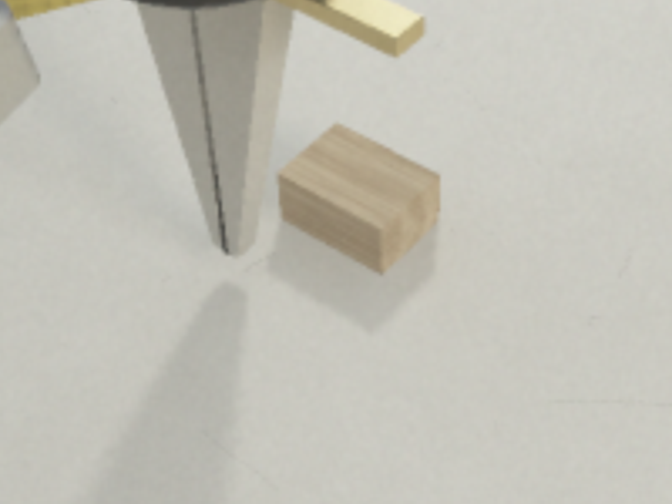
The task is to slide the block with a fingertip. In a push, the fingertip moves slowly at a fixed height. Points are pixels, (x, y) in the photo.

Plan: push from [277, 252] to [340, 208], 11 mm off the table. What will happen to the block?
It slides along with almost no turn.
